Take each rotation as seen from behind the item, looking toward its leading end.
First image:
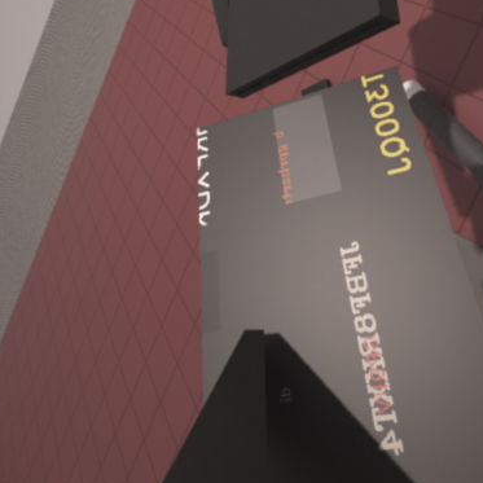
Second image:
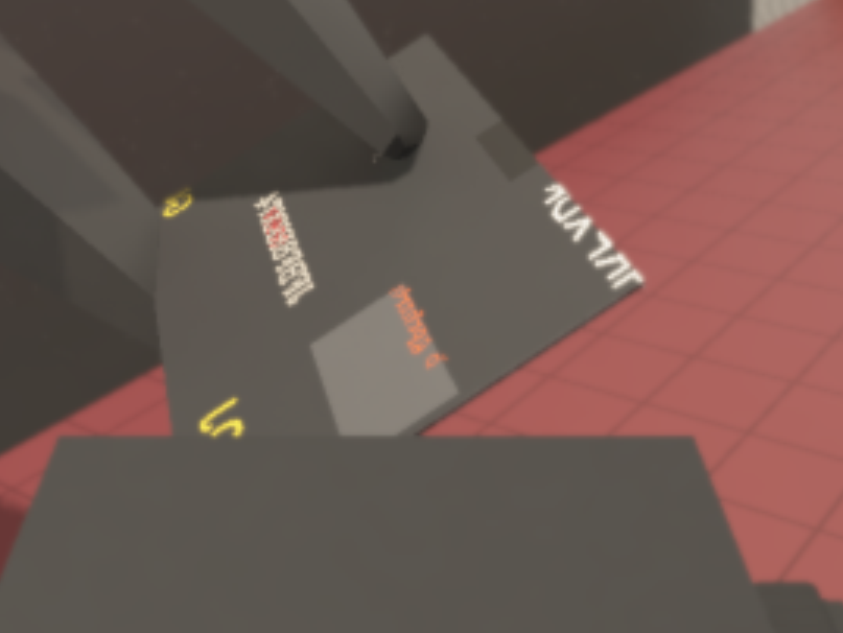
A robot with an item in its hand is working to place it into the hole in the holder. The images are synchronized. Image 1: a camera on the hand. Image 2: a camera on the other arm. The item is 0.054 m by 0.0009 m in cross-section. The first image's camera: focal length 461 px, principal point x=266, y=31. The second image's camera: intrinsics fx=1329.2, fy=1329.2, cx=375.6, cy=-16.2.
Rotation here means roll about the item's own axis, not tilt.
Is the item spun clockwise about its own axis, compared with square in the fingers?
no

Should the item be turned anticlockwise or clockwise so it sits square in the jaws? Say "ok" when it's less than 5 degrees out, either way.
clockwise
